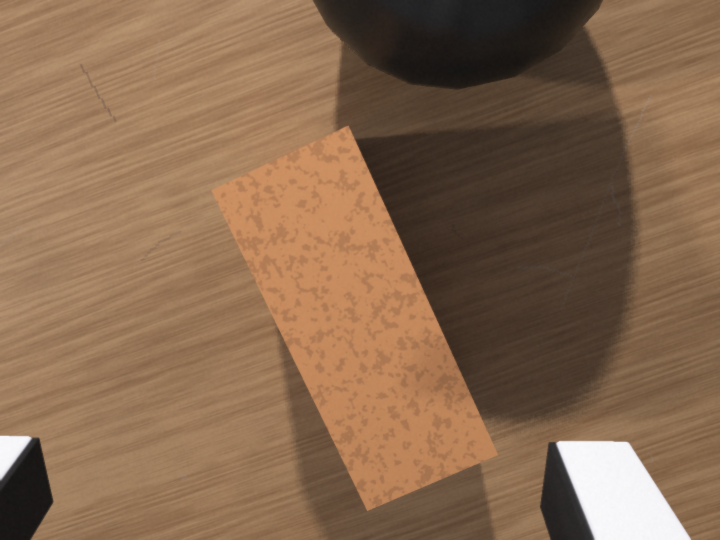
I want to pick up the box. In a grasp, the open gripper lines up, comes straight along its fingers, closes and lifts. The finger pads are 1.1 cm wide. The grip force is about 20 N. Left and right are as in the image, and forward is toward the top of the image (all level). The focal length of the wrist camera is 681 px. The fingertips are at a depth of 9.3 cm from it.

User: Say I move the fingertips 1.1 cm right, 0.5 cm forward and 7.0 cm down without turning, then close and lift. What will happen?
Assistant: It's held firmly, and lifts cleanly.
